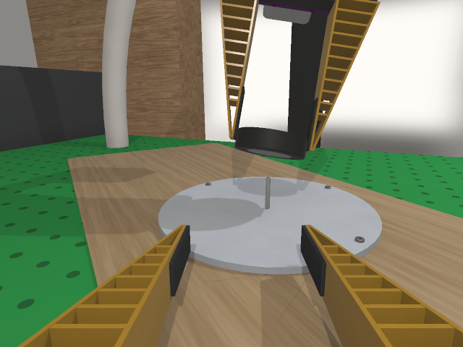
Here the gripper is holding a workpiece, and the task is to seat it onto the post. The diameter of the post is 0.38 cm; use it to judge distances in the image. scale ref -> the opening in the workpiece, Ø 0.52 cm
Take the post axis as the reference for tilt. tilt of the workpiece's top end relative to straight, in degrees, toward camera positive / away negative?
-18°

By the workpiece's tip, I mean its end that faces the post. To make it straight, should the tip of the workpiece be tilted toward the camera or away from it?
The tip should be tilted 18° away from the camera.

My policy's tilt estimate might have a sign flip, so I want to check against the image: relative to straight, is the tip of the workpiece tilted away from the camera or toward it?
The tip is tilted toward the camera.

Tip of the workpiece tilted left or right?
Left

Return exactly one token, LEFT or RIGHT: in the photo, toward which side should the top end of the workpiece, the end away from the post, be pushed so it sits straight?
LEFT
